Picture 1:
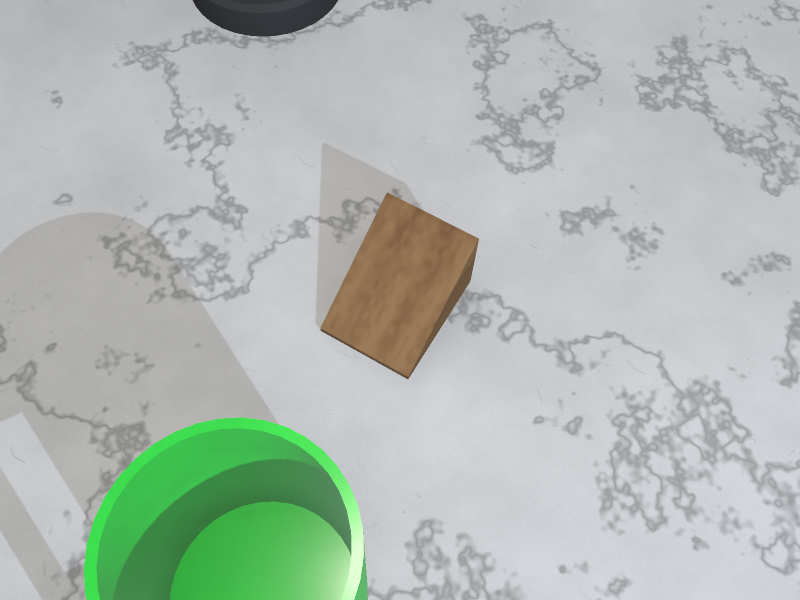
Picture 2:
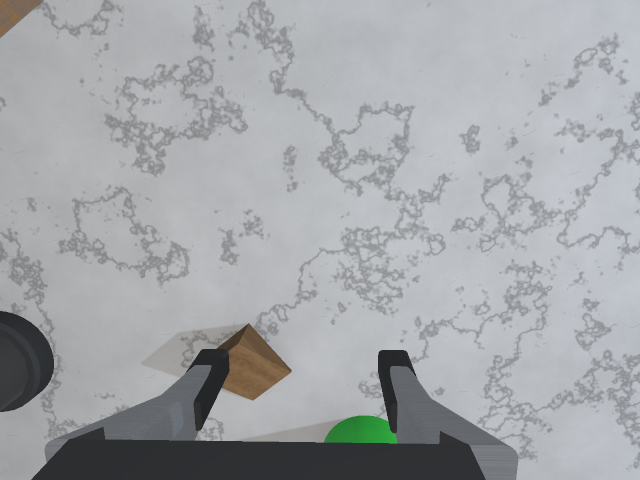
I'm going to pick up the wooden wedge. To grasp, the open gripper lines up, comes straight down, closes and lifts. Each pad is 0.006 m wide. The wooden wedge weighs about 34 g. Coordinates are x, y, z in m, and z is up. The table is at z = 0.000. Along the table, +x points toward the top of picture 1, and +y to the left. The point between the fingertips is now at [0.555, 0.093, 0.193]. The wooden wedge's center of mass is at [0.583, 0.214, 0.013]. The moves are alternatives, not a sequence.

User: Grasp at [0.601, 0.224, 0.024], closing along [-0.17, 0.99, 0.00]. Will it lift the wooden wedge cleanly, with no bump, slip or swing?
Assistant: No.

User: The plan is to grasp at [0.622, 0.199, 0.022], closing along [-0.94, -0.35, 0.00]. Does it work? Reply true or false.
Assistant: false
